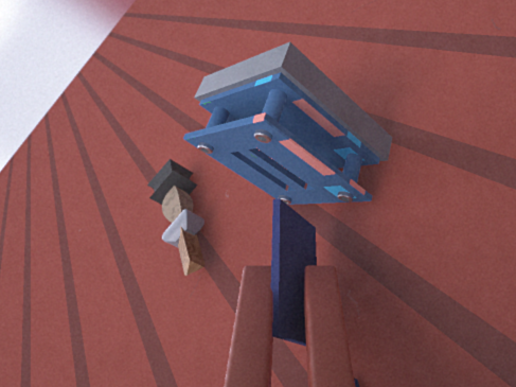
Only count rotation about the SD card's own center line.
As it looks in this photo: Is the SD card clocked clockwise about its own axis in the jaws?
no

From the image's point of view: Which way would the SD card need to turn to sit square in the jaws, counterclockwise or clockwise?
clockwise

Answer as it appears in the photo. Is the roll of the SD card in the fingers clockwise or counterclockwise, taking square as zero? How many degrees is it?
counterclockwise, 26°
